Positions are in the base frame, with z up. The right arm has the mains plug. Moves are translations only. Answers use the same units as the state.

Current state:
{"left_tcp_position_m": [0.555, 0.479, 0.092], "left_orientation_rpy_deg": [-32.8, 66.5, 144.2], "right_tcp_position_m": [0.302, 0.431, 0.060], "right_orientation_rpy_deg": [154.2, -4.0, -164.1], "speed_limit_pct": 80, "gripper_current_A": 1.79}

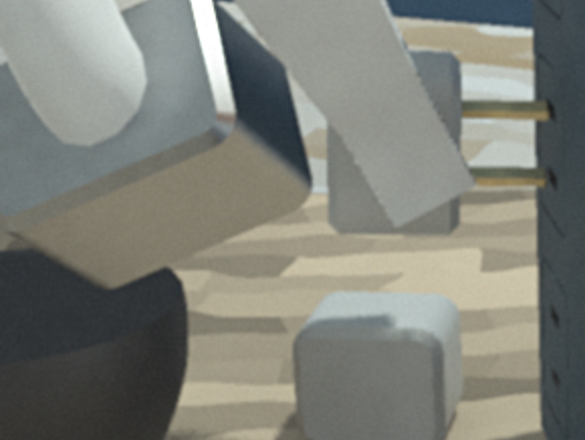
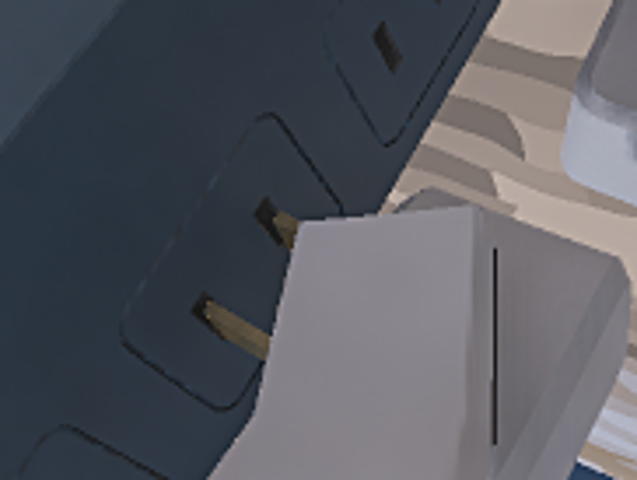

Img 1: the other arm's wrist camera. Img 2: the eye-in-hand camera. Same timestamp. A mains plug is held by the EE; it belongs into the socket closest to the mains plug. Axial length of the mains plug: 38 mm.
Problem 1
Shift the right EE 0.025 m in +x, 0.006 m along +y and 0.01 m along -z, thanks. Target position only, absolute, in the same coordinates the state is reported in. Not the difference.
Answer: [0.327, 0.437, 0.050]
